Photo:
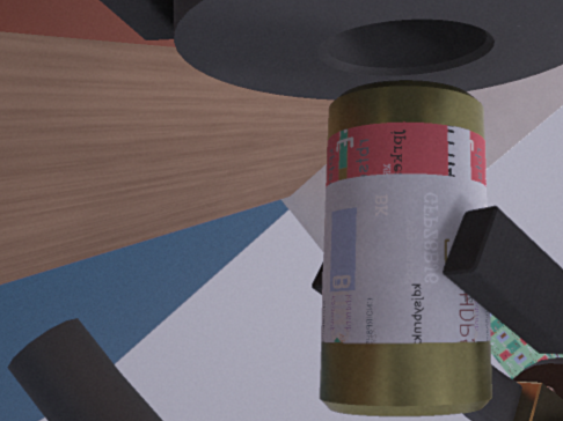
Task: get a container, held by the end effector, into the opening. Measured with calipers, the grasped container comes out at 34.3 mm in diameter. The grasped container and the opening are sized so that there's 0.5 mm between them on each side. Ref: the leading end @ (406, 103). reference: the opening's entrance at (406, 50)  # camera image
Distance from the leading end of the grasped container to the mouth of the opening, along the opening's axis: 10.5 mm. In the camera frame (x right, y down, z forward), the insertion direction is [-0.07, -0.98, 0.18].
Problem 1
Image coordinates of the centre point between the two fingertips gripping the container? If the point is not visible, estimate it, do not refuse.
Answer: (393, 249)
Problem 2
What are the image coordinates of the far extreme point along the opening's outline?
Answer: (407, 73)
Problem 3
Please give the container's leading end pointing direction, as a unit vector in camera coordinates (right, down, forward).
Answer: [-0.01, -0.97, 0.26]
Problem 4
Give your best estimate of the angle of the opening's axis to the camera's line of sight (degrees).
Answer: 72°
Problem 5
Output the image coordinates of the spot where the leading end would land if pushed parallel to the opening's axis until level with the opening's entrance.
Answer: (403, 58)
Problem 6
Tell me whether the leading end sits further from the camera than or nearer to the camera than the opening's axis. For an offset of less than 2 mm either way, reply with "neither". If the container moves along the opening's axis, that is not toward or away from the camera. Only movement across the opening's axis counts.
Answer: further
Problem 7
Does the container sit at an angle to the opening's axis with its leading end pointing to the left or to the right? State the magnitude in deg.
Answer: right, 4°
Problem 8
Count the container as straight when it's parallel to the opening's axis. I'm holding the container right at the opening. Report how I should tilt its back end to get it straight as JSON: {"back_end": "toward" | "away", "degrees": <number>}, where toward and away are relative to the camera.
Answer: {"back_end": "away", "degrees": 5}
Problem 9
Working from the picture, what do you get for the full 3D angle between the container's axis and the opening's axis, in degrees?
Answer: 6°
